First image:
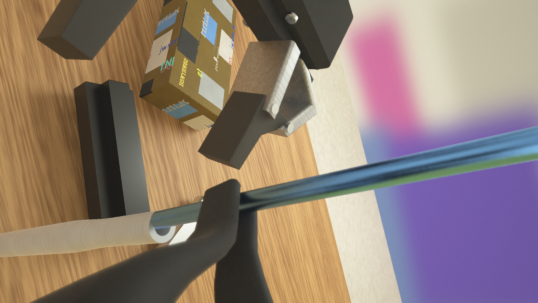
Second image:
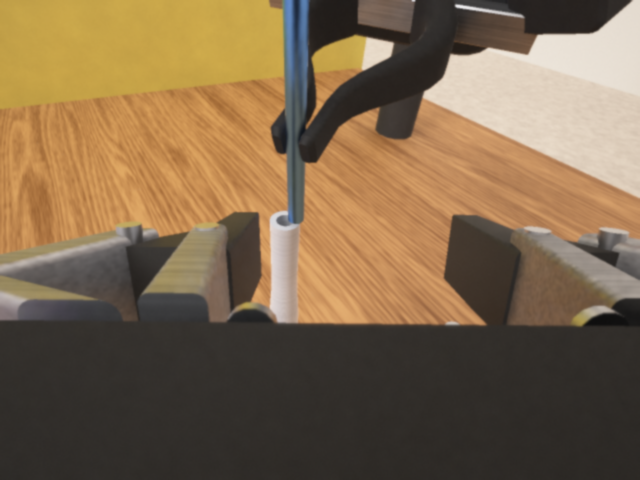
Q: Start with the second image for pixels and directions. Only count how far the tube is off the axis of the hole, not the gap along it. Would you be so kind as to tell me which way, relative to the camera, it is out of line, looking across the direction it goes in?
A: Toward the camera

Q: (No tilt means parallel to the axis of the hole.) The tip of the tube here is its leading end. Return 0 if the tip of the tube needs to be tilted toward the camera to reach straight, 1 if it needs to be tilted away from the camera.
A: 0

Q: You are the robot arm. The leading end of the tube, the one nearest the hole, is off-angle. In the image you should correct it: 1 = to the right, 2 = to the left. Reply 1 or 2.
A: 2

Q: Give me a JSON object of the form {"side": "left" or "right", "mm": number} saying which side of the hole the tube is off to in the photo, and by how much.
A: {"side": "right", "mm": 4.0}

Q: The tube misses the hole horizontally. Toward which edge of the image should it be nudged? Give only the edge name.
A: left
